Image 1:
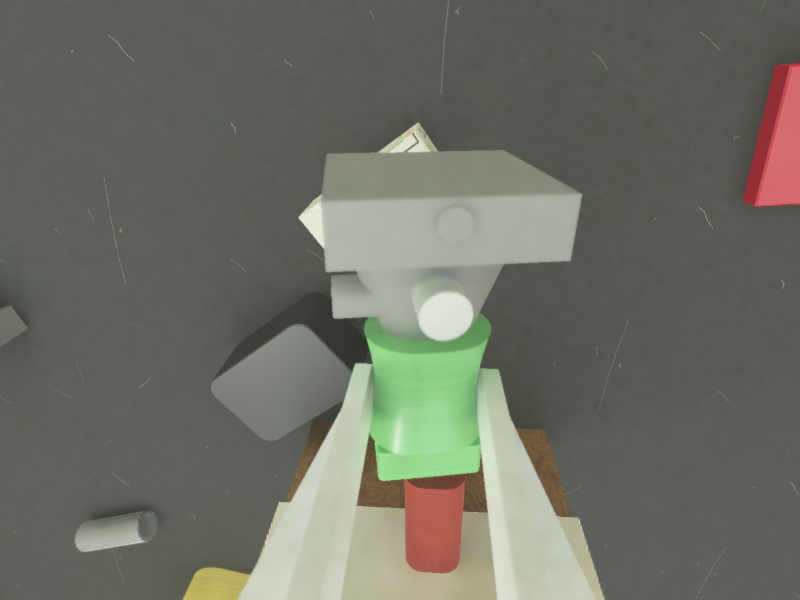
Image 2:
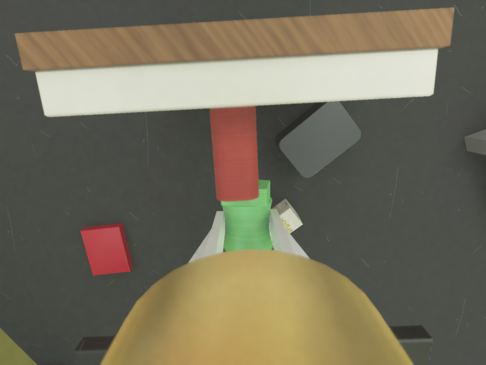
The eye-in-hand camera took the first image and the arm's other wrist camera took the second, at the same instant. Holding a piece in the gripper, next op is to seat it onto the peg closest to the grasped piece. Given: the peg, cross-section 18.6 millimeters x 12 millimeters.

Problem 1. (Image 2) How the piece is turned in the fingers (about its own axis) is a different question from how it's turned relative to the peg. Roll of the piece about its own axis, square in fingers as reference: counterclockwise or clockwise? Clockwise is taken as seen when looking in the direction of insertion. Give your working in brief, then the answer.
Across its leading end, its midline runs from [223, 183] to [268, 184]
Square in the fingers, that would run from [223, 185] to [268, 183]
So it's rolled about 11° counterclockwise
Answer: counterclockwise

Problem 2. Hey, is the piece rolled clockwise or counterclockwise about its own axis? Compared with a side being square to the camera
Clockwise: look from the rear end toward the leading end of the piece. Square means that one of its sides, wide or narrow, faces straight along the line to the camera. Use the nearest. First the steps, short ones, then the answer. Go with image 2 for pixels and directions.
Across its leading end, its midline runs from [223, 183] to [268, 184]
Square to the camera, that would run from [223, 185] to [268, 183]
So it's rolled about 11° counterclockwise
Answer: counterclockwise

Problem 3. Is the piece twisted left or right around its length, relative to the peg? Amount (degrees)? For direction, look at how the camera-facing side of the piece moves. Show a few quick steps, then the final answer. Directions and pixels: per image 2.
Across its leading end, its midline runs from [223, 183] to [268, 184]
Matched to the peg, that would run from [223, 185] to [268, 183]
So it's rolled about 11° left
Answer: left, 11°

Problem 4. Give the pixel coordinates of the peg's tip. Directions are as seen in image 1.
[434, 473]

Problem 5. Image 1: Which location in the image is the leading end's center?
[423, 447]

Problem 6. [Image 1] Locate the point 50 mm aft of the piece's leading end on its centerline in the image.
[428, 298]

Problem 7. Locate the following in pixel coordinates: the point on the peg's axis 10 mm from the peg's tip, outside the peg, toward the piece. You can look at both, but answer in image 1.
[435, 448]

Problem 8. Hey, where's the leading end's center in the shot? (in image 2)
[245, 184]

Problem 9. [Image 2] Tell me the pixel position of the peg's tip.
[239, 168]

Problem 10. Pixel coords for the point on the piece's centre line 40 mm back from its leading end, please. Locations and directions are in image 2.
[248, 242]

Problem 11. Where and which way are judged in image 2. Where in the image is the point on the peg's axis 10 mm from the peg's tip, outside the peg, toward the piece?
[240, 184]

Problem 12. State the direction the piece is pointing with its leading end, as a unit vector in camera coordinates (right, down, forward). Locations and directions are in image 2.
[-0.04, -0.97, -0.24]

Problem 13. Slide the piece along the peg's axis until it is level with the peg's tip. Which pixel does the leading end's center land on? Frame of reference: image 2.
[244, 168]

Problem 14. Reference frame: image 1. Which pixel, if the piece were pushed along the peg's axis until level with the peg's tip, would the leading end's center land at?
[423, 472]

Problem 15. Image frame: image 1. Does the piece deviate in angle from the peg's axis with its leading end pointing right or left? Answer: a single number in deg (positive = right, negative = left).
-1
